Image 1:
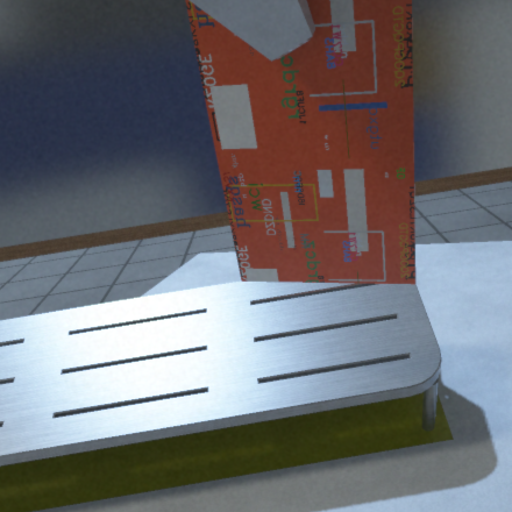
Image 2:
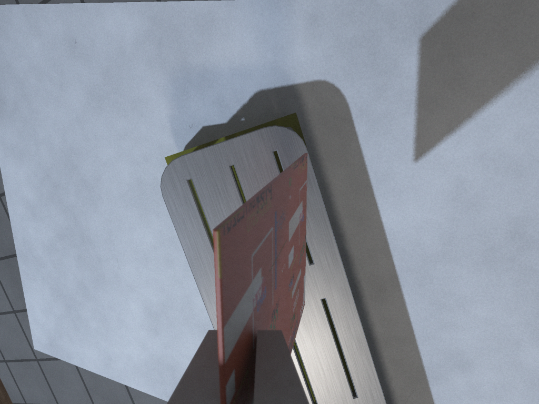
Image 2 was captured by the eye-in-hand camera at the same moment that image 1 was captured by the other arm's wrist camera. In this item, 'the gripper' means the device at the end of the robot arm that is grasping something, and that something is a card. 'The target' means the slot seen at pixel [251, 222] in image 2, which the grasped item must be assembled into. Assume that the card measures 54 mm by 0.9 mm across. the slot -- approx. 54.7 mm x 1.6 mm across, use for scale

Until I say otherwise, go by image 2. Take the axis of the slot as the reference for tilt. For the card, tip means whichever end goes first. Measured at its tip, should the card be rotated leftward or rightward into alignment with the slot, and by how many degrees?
Leftward, 12°
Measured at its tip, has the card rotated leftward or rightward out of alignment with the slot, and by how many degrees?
Rightward, 12°
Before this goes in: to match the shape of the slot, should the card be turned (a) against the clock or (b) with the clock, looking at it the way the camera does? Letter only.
a
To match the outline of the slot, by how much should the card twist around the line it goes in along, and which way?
Anticlockwise, 18°.
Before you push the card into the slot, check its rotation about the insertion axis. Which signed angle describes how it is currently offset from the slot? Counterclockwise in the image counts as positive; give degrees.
-18°
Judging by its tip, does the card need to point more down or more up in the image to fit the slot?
down
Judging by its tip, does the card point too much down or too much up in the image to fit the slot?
up
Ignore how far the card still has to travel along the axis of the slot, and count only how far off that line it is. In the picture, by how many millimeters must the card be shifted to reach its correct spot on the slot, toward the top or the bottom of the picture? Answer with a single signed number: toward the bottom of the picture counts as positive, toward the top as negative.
+7.2 mm
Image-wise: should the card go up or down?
Down
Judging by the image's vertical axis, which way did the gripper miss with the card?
Up
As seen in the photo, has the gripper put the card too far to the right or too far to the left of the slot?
It has put it too far to the right.
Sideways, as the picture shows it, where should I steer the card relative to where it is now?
Further left
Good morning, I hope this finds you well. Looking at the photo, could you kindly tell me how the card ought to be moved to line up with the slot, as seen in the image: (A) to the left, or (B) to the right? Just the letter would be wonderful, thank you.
A
